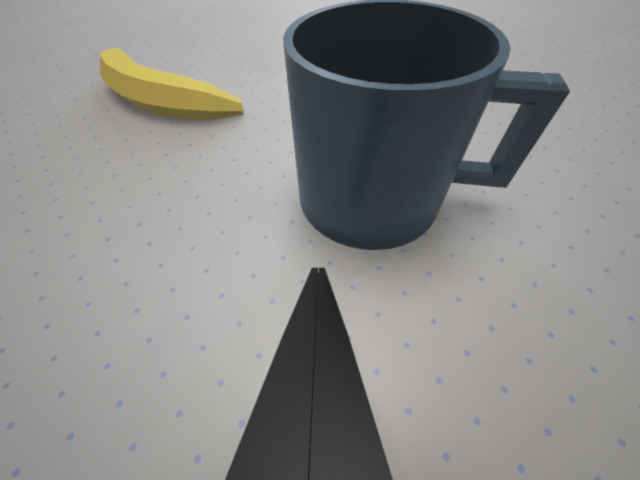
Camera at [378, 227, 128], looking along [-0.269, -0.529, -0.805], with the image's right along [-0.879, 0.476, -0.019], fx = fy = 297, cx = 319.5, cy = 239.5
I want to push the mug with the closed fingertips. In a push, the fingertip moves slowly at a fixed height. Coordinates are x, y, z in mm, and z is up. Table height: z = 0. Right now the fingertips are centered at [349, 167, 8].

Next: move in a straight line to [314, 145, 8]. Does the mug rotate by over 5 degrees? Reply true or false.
false
